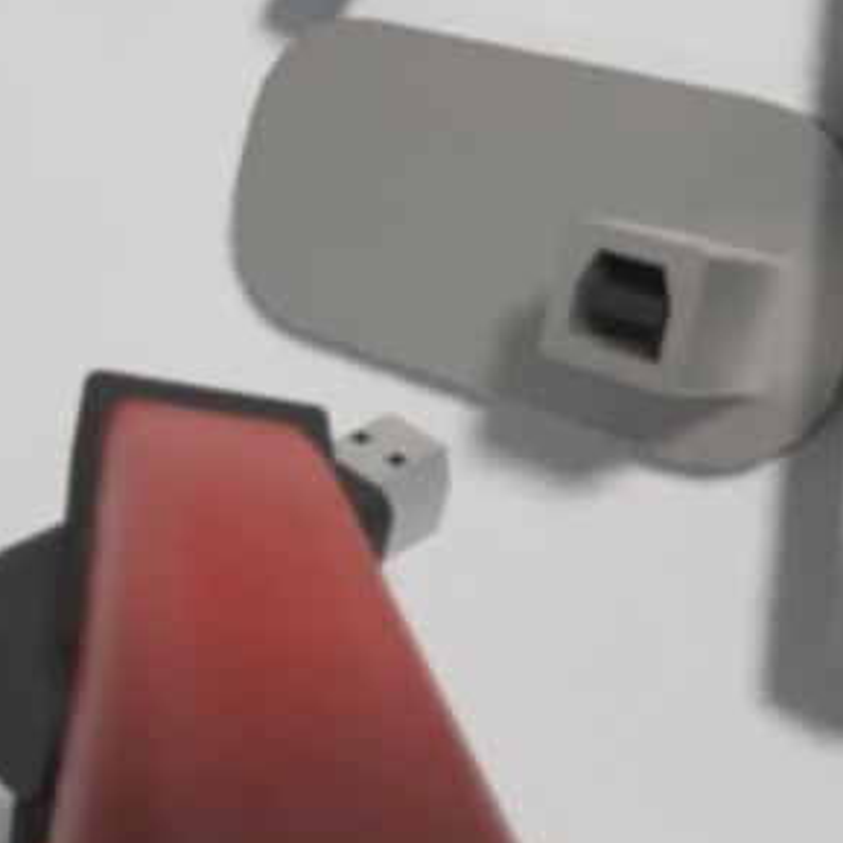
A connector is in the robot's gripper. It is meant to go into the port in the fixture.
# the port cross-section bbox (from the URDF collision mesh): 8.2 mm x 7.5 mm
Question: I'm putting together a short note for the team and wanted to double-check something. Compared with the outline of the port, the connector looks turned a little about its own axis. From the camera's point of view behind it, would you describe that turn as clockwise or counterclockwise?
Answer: Clockwise
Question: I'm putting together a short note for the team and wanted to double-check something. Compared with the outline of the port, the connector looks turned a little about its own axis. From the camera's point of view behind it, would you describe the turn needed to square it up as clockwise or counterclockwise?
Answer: Counterclockwise
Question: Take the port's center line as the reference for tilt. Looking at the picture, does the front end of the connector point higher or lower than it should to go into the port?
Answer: higher
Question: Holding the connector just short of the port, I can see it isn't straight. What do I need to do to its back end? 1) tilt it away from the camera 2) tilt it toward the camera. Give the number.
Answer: 2
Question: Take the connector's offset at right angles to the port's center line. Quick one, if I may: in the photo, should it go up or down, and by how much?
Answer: Up, 12.6 mm
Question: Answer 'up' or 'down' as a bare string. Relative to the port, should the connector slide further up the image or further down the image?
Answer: up
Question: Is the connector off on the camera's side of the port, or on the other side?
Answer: the other side
